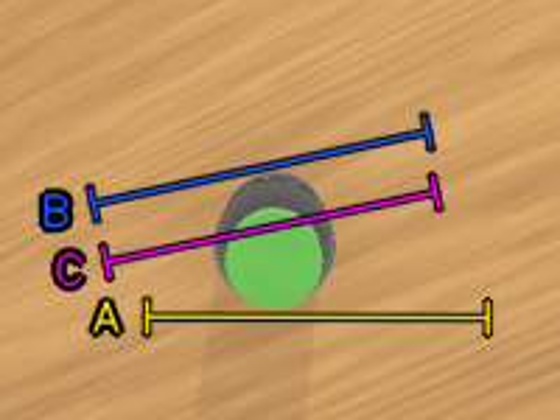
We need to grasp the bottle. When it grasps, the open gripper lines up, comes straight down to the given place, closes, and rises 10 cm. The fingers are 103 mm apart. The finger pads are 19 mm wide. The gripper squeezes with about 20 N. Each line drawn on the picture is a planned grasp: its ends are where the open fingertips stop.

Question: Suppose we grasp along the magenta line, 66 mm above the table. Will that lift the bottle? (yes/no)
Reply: yes
